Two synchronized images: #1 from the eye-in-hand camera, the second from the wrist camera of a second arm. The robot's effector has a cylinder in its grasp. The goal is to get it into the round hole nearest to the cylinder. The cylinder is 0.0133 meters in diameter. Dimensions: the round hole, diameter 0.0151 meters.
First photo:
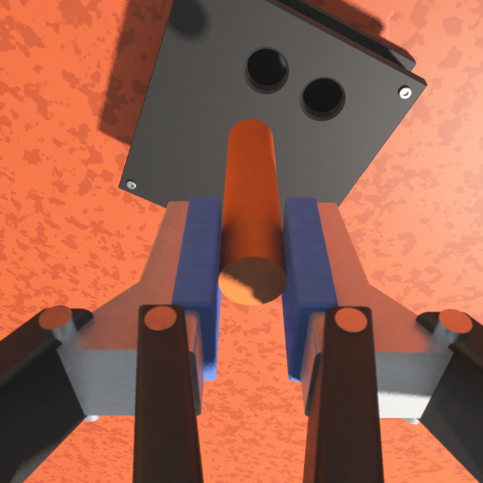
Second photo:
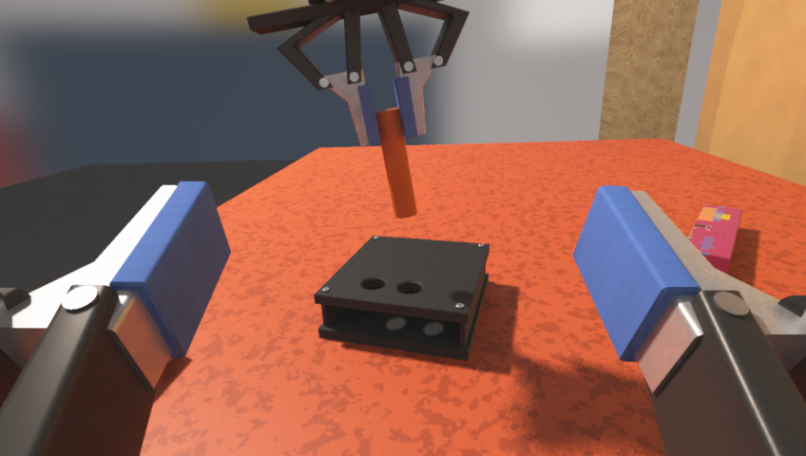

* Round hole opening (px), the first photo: (265, 71)
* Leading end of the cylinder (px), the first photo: (250, 140)
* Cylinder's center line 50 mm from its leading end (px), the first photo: (252, 250)
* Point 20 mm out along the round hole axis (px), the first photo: (259, 91)
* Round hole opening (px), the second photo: (409, 287)
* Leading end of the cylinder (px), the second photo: (405, 214)
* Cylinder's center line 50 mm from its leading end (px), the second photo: (390, 127)
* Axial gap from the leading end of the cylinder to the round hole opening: 44.8 mm
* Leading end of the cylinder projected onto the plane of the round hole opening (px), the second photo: (408, 283)
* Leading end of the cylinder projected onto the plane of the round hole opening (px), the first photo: (265, 86)
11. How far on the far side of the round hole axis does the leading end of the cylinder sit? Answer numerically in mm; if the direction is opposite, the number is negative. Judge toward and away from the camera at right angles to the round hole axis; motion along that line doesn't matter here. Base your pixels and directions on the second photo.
5.4
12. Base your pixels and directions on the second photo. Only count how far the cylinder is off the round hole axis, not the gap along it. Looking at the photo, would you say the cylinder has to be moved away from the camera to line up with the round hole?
No
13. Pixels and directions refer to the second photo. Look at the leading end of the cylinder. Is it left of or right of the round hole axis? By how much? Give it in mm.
Left, 0.5 mm
